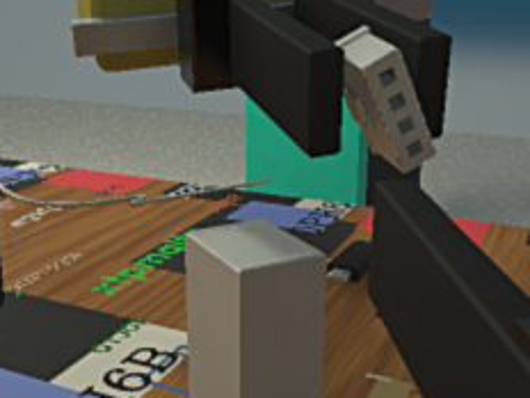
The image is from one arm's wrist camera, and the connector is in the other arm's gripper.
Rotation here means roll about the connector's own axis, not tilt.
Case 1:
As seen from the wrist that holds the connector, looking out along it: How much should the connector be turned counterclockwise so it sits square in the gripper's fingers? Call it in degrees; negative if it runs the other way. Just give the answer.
24.1

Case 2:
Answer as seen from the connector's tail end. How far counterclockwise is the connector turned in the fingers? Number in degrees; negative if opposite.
-24.1

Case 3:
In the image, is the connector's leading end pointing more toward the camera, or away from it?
toward
